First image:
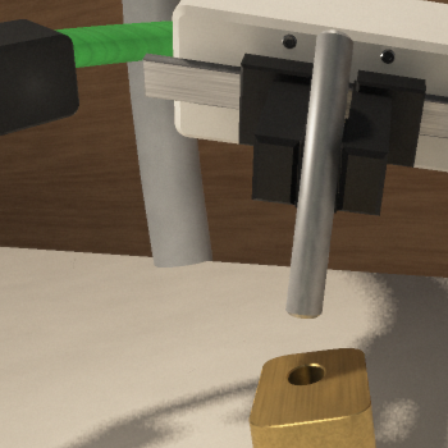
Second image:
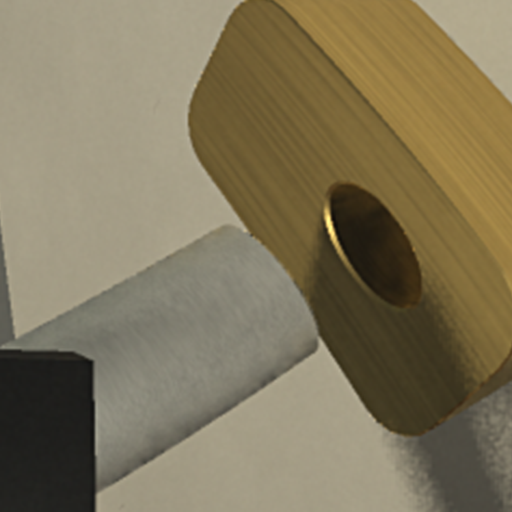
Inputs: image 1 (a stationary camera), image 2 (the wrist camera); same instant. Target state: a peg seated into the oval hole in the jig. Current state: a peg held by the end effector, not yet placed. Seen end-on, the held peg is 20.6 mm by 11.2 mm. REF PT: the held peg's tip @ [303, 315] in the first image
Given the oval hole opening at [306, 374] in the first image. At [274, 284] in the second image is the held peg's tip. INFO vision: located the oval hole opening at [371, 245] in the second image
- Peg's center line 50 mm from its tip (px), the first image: [322, 154]
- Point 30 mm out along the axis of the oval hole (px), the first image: [294, 281]
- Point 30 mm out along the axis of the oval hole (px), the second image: [215, 296]
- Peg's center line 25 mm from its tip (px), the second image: [117, 379]
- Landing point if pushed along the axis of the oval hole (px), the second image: [367, 253]
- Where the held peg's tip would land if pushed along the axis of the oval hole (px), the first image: [310, 373]

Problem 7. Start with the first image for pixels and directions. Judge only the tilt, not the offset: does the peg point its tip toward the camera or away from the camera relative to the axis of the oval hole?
Toward

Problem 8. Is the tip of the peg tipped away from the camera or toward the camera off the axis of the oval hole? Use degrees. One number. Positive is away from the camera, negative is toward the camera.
-6.5

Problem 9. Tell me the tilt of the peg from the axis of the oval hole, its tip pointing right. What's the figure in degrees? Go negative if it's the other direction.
-13.6

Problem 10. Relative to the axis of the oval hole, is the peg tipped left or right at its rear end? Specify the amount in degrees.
Right, 13.6°
